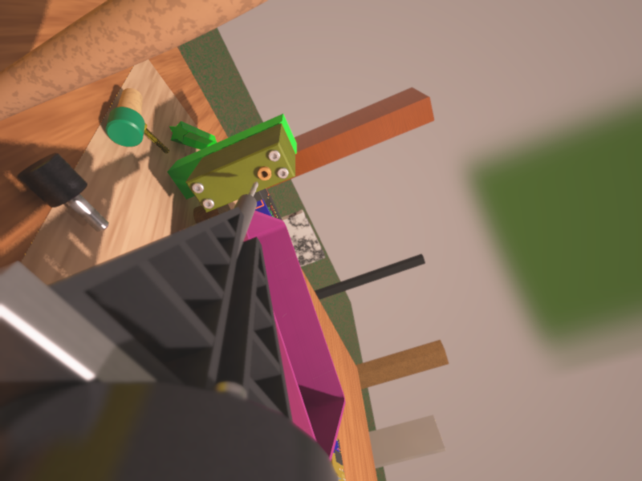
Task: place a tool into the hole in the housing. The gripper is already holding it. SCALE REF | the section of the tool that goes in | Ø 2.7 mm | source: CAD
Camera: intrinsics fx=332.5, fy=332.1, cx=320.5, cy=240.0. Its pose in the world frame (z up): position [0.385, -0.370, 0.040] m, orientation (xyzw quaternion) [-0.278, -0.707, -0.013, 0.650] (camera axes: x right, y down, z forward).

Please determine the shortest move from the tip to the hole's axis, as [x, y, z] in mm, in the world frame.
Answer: [0.0, 0.1, 4.0]

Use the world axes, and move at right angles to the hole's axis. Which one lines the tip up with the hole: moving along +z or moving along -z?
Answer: +z

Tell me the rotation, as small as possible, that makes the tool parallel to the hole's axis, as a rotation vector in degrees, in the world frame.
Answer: [0, 1, 6]

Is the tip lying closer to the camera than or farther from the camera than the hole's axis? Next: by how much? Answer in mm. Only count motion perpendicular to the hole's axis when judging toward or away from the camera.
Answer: 2.5 mm farther

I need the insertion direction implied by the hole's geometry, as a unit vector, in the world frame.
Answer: [-0.99, -0.17, 0.00]

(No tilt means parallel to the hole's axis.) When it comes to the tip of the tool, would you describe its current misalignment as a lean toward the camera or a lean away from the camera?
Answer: Away

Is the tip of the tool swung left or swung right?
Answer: It's swung right.

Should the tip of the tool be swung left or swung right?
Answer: It should be swung left.
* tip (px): [256, 181]
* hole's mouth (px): [264, 174]
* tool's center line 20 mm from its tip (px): [251, 193]
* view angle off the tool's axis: 19.6°
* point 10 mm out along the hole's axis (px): [262, 181]
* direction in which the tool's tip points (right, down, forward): [-0.03, -0.46, 0.89]
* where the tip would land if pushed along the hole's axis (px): [258, 176]
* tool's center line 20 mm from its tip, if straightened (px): [252, 197]
